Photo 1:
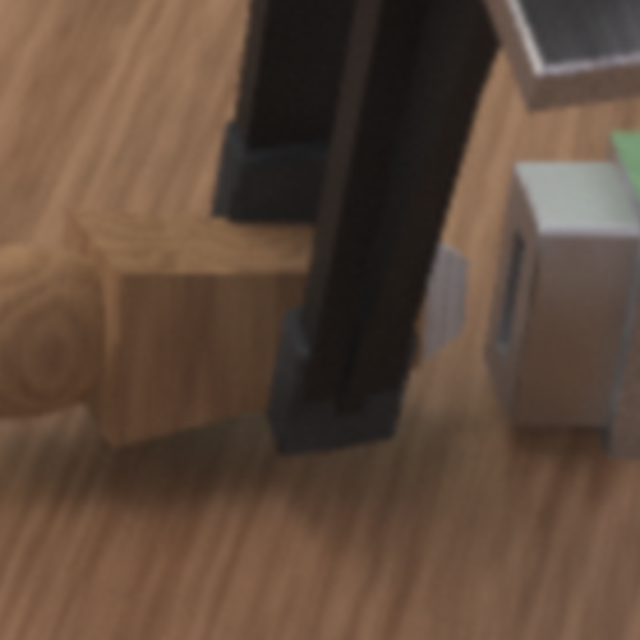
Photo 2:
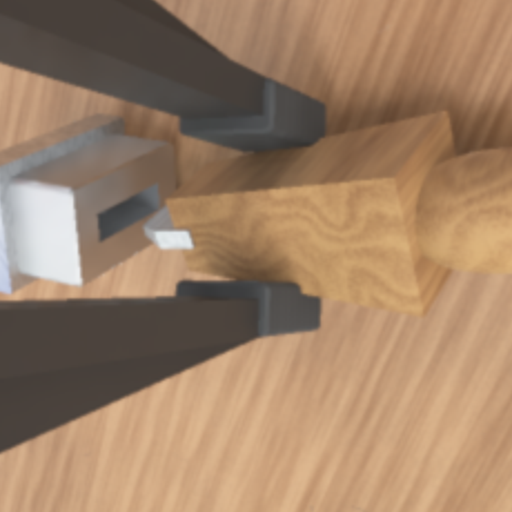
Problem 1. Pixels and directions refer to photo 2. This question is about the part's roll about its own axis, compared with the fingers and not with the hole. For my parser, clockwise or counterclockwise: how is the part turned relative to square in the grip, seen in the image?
counterclockwise
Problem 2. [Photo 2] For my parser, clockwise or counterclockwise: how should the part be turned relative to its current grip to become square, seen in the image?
clockwise
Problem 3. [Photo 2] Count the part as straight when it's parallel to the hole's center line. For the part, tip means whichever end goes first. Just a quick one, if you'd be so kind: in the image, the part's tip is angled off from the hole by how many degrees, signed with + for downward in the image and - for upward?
+9°
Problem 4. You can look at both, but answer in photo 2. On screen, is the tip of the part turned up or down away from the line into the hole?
down
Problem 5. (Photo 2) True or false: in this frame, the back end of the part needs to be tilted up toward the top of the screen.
False
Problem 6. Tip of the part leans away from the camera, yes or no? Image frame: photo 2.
Yes
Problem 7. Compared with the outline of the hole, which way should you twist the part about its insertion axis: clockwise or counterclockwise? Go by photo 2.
Twist it clockwise.
